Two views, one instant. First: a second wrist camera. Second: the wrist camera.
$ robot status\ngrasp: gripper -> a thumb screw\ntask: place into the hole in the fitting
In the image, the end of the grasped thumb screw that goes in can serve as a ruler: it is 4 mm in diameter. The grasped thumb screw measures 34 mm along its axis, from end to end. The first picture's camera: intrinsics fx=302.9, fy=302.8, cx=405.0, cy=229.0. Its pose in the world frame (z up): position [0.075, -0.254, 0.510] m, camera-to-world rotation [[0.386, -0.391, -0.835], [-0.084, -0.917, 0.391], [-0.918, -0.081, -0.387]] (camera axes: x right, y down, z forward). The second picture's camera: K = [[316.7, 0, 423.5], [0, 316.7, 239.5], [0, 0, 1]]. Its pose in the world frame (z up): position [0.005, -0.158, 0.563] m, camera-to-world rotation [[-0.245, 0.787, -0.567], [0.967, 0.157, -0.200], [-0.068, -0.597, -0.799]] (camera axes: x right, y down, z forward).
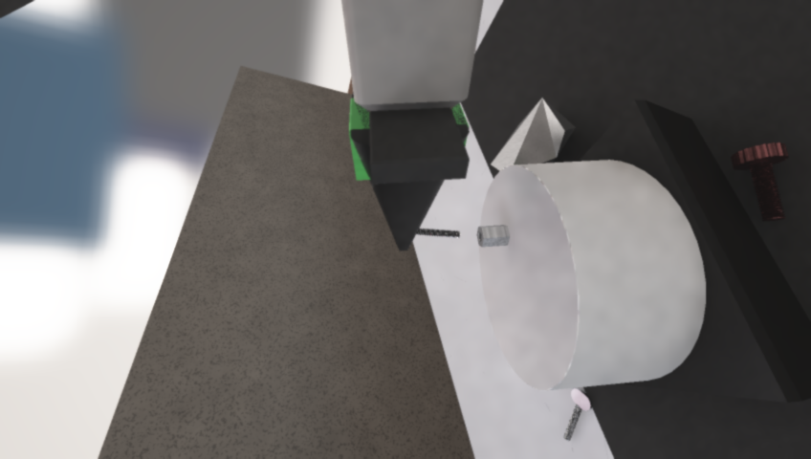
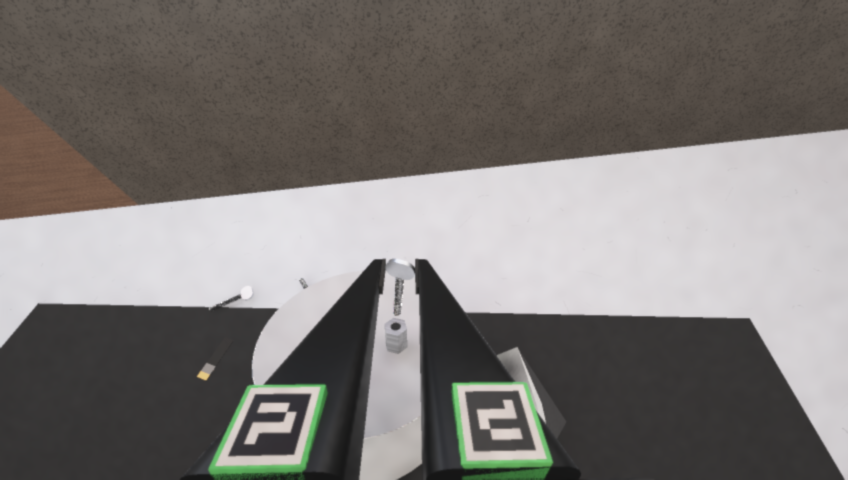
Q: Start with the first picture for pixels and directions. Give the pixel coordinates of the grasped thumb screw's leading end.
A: [459, 234]
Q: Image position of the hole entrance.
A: [480, 236]
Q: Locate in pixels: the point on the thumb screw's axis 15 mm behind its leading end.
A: [432, 232]
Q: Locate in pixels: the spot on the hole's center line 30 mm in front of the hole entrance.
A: [425, 240]
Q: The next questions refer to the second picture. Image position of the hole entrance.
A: [395, 326]
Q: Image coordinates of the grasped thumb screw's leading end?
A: [396, 313]
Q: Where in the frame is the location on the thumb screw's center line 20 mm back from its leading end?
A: [399, 285]
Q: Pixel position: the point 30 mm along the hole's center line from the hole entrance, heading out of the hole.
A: [394, 280]
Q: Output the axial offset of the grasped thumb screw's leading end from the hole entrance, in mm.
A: 11.4 mm
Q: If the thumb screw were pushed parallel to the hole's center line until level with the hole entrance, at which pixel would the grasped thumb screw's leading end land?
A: [397, 329]
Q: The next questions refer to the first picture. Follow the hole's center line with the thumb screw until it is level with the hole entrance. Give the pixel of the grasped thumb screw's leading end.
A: [480, 233]
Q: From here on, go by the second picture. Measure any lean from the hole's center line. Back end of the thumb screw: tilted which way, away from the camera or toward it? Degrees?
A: Toward the camera, 7°
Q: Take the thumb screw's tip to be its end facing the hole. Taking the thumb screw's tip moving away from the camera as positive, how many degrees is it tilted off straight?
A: 7°
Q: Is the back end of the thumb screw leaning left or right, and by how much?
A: Right, 4°
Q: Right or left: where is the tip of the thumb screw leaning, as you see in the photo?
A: left
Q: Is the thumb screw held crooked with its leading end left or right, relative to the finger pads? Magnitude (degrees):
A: left, 5°
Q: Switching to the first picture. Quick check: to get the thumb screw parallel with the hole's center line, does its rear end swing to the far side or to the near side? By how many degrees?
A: far side, 3°
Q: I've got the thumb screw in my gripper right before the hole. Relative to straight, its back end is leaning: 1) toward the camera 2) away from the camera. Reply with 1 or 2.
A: 1
